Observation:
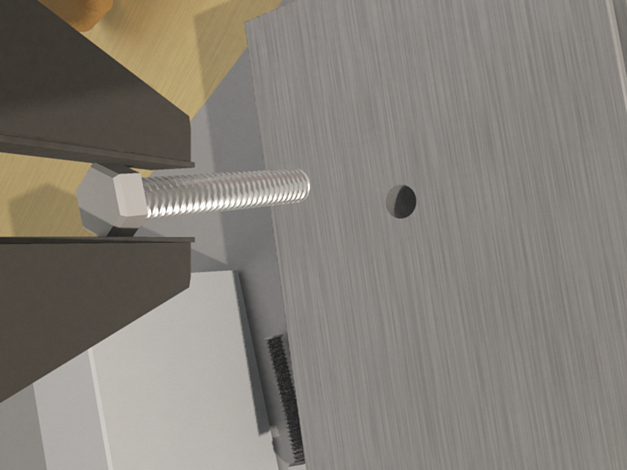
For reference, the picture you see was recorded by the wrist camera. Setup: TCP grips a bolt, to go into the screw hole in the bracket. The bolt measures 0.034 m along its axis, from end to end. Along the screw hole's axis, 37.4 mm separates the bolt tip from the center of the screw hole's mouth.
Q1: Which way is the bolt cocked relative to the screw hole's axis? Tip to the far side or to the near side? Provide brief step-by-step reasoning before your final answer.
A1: Tip at [297, 185]
30 mm back along its center line: [129, 200]
If it were straight, that would be at [144, 168]
The difference has a component of 14.0 px to the far side
At about 6.44 px/mm, that's 14.0 / 6.44 = 2.2 mm
Its rear end leans asin(2.2 / 30) = 4° that way, so its tip points to the near side
Answer: Near side
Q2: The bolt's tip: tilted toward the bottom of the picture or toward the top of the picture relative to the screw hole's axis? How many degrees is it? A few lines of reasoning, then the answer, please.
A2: Tip at [297, 185]
30 mm back along its center line: [129, 200]
If it were straight, that would be at [144, 168]
The difference has a component of 32.8 px toward the bottom of the picture
At about 9.07 px/mm, that's 32.8 / 9.07 = 3.6 mm
Its rear end leans asin(3.6 / 30) = 7° that way, so its tip points toward the top of the picture
Answer: Up, 7°
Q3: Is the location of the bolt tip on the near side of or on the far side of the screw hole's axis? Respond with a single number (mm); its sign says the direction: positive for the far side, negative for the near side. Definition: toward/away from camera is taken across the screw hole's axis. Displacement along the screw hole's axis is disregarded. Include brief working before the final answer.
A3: Tip at [297, 185], screw hole at [400, 201]
Gap along the axis ≈ 37.4 mm
Pushed straight in, it lands at [408, 197]
Its miss has a component of 7.6 px to the near side
Scale that way ≈ 4.84 px/mm
Offset = 7.6 / 4.84 = 1.6 mm
Answer: -1.6
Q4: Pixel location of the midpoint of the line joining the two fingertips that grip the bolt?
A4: [172, 203]
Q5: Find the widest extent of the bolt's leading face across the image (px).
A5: 33 px
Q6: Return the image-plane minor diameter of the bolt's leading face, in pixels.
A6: 26 px
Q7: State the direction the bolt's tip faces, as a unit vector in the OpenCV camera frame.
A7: [0.61, -0.11, 0.79]
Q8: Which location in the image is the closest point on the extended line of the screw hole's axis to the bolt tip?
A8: [288, 190]
